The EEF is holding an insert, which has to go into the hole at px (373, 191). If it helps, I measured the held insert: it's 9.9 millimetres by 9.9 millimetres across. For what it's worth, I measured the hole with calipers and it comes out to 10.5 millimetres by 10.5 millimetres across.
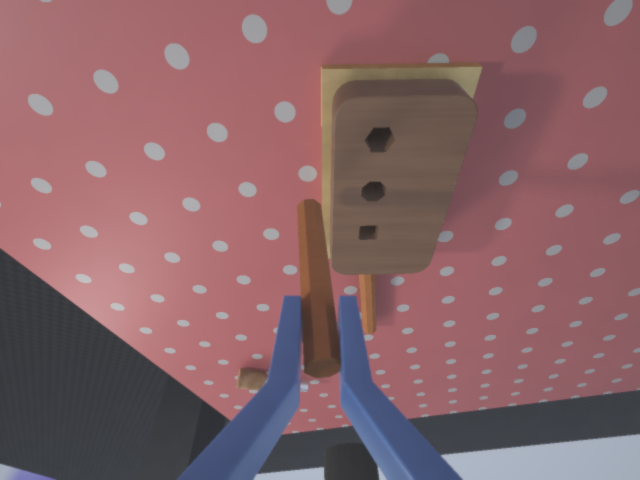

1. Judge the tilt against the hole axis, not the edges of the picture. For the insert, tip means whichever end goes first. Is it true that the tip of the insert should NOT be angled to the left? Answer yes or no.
yes

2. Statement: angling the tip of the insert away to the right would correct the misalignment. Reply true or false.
true

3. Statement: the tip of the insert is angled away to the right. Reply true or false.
false

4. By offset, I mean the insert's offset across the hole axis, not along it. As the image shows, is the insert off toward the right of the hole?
No

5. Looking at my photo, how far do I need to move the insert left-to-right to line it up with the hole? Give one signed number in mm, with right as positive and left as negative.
+27.9 mm
